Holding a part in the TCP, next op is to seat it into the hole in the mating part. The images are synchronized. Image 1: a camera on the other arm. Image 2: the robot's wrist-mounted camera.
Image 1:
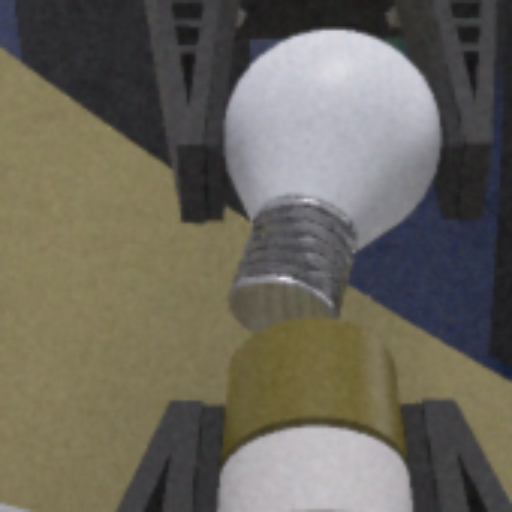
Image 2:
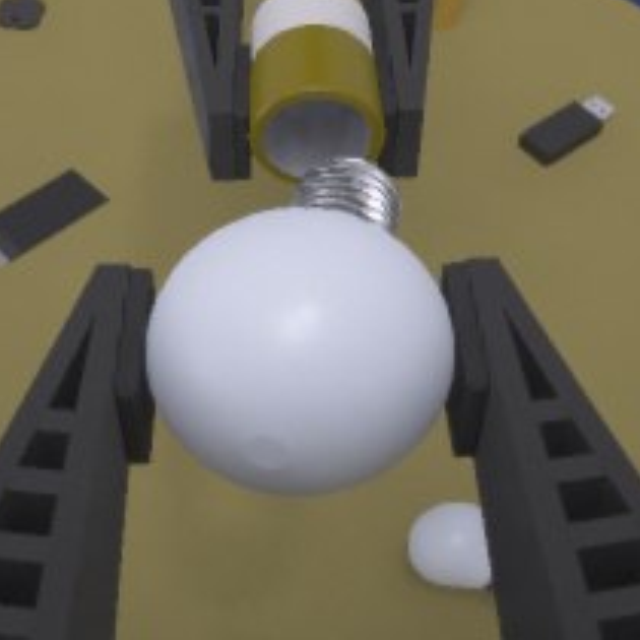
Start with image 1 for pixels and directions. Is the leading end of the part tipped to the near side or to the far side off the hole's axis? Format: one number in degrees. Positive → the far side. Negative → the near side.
13
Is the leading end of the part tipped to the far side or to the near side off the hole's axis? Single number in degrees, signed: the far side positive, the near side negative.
13
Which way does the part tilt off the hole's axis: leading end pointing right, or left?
Left
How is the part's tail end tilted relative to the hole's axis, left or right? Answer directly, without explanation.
Right
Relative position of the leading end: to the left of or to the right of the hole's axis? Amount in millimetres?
Left, 3.0 mm
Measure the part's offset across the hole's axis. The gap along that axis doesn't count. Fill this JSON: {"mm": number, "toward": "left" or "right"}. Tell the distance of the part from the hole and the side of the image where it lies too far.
{"mm": 3.0, "toward": "left"}
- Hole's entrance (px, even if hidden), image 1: (311, 375)
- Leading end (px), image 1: (281, 314)
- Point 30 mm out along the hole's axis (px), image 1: (307, 201)
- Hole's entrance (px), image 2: (317, 140)
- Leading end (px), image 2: (348, 200)
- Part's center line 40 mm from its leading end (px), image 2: (268, 447)
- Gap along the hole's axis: 9.8 mm
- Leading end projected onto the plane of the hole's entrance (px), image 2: (342, 143)
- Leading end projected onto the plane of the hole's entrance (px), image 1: (280, 380)
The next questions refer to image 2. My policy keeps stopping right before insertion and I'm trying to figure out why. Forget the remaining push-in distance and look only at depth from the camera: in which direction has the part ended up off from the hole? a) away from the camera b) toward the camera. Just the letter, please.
a
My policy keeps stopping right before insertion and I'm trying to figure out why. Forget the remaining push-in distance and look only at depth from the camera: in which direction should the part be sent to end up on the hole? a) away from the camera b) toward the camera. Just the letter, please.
b
